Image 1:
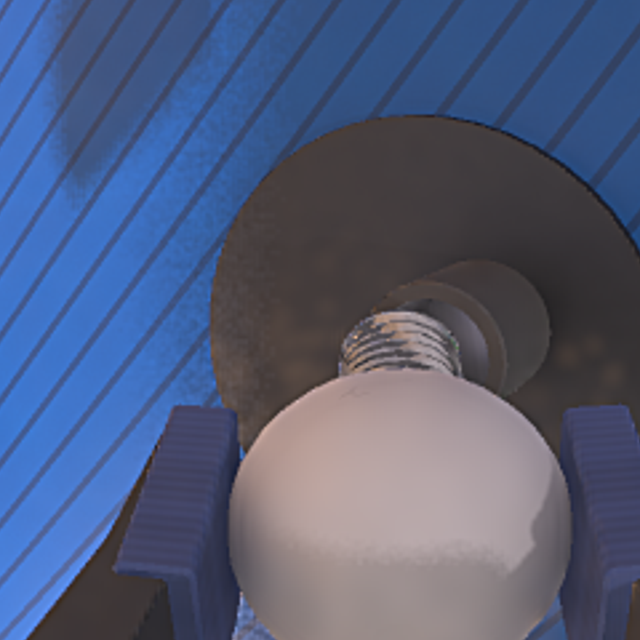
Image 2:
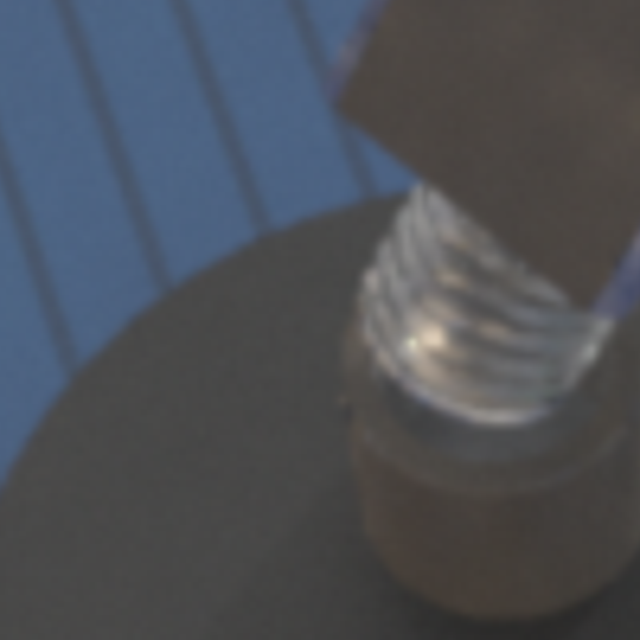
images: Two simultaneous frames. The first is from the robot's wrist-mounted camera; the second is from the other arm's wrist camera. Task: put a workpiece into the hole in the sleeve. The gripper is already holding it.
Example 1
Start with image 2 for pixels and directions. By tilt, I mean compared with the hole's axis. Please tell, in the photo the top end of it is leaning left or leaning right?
right
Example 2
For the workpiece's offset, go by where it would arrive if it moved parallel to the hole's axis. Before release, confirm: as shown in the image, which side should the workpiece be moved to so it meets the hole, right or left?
Right
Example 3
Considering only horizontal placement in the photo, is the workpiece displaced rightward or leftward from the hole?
It's displaced leftward.
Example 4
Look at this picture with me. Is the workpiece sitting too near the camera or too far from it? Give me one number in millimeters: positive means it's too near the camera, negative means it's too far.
+1.5 mm
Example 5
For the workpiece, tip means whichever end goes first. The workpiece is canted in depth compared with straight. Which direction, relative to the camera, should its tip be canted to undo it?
Away from the camera
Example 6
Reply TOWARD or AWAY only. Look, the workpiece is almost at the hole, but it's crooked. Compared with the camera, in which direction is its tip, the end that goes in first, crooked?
TOWARD
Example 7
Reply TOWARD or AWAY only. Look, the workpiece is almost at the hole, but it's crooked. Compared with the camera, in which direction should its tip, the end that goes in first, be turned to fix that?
AWAY
